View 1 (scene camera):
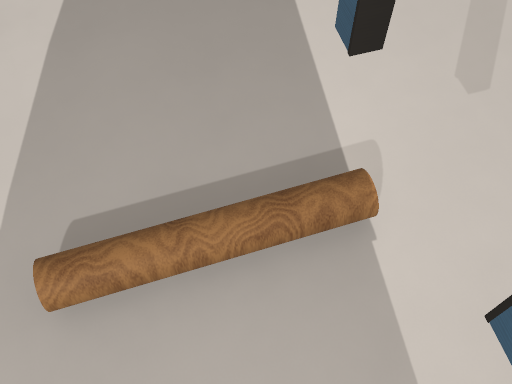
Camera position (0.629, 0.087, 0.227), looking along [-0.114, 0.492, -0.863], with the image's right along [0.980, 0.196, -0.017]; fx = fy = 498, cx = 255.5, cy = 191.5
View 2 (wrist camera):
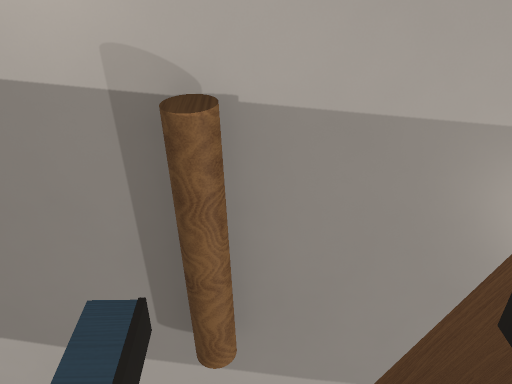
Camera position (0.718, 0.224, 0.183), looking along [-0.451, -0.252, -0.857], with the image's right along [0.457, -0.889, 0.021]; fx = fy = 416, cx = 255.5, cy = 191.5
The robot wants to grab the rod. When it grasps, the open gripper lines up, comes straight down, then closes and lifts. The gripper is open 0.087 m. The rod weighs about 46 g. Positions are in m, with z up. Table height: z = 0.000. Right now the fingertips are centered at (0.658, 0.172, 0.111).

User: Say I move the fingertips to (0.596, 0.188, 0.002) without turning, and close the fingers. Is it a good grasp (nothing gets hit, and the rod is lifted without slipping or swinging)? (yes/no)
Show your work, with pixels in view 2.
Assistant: Open fingertips: (120, 220) and (286, 219)
Their height above the table: 0.002 m
Way in: clear.
The fingers overlap it by 0.023 m from their tips.
Width at the pads: 0.024 m
Once gripped, the pads press on it head-on.
Weight: about 46 g
Center of mass: (205, 250), 0.012 m horizontally from the middle of where it's gripped
The pads can hold that.
Answer: yes
